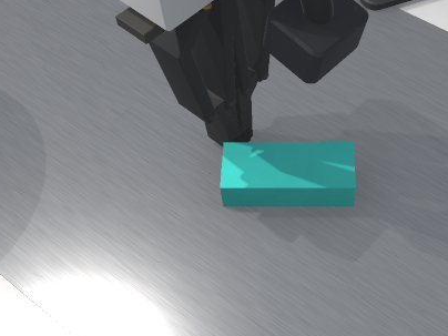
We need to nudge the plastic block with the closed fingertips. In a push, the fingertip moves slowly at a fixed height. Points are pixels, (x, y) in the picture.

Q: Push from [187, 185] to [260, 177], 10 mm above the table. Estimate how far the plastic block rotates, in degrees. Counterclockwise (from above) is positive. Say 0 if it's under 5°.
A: 0
